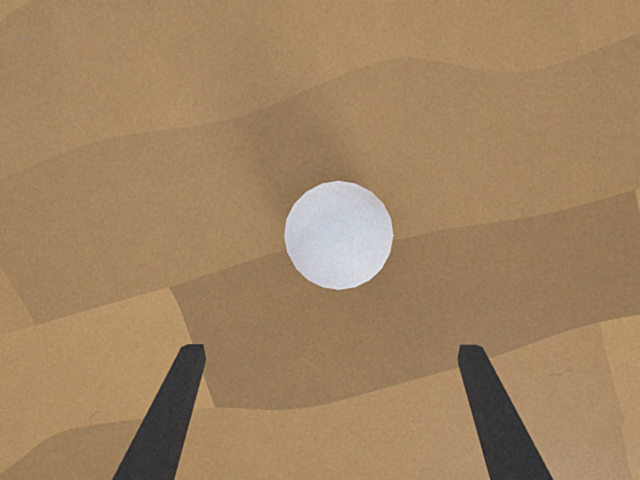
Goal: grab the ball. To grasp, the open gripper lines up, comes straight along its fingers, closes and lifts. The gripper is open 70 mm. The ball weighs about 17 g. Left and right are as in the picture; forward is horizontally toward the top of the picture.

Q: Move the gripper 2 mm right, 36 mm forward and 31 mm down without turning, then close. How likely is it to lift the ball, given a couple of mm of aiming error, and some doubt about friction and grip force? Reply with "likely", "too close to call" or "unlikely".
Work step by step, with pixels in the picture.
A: Open fingertips: (228, 204) and (447, 203)
Their height above the table: 32 mm
Way in: clear.
The fingers overlap it by 5 mm from their tips.
They meet a corner or a slope.
That's too steep for friction to hold.
Answer: unlikely

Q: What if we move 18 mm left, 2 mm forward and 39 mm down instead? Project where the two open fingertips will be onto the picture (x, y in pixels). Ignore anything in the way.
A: (182, 295) and (380, 295)

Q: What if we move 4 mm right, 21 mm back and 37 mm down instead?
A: (244, 359) and (440, 359)
